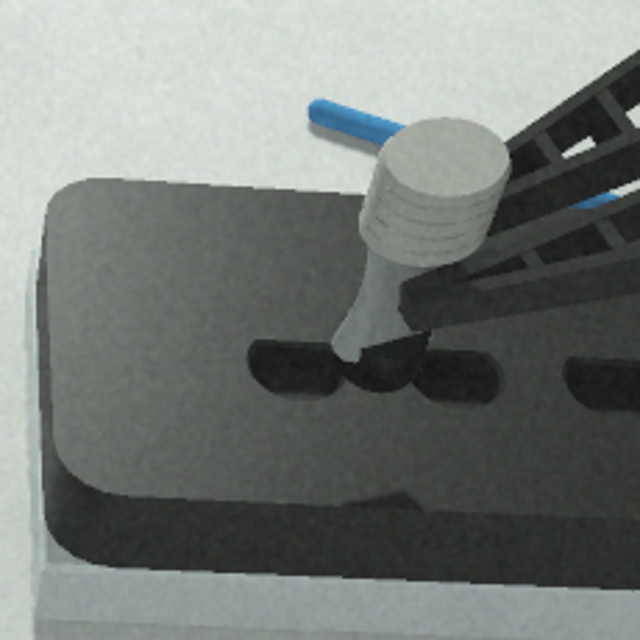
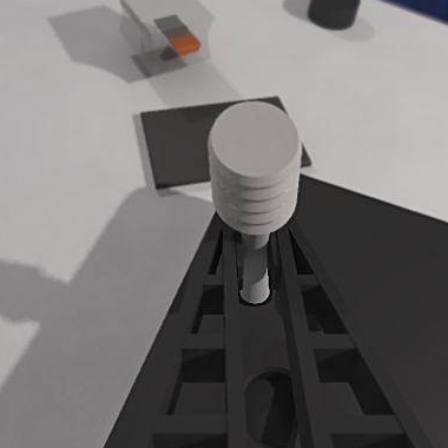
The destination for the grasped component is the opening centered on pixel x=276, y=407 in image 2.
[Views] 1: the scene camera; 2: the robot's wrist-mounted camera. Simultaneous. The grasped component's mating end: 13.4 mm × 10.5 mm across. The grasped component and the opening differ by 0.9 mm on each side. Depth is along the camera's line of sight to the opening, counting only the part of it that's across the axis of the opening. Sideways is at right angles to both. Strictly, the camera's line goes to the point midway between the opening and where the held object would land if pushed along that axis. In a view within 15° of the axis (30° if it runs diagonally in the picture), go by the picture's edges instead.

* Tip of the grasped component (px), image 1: (375, 360)
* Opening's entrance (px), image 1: (455, 373)
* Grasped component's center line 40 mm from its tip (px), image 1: (438, 182)
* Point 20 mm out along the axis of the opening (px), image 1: (485, 283)
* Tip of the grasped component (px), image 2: (252, 280)
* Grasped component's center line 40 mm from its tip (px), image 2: (254, 157)
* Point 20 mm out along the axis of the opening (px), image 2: (293, 374)
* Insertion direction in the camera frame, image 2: [-0.06, 0.70, 0.71]
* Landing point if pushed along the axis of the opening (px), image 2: (245, 309)
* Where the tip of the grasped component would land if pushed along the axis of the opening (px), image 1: (356, 426)

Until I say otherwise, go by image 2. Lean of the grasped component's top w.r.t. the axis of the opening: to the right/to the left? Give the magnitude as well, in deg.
Left, 7 degrees

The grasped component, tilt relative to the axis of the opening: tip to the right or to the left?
Right

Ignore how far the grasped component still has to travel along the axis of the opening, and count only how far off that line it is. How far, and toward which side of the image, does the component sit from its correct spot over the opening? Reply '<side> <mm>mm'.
left 14.0mm

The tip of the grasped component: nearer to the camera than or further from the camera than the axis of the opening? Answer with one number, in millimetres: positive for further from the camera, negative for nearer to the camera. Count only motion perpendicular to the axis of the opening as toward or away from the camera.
17.9

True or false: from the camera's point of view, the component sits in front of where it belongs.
False

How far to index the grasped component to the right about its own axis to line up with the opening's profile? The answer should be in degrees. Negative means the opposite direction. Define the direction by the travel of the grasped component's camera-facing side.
-22

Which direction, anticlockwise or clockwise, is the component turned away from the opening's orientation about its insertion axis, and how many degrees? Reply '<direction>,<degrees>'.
anticlockwise,22
